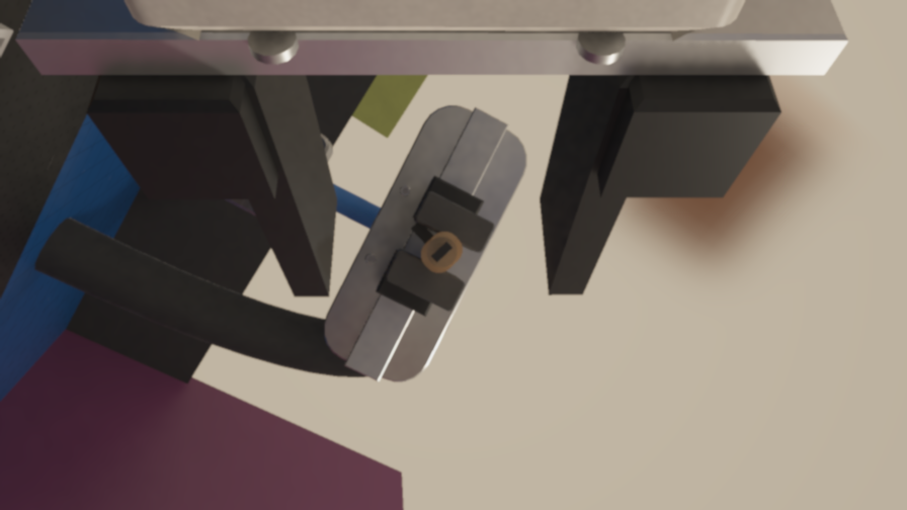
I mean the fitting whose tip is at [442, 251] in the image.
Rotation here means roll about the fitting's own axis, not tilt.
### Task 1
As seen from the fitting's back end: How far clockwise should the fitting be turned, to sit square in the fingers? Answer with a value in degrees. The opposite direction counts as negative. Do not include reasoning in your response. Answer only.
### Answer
20
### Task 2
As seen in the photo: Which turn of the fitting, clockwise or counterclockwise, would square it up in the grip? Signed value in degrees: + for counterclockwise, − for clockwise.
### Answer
20
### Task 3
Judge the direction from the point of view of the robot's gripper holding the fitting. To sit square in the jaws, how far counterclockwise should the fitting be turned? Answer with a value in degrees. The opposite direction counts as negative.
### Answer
-20
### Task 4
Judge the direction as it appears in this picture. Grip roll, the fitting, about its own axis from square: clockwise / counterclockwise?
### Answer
clockwise
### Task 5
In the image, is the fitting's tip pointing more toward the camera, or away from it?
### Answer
toward
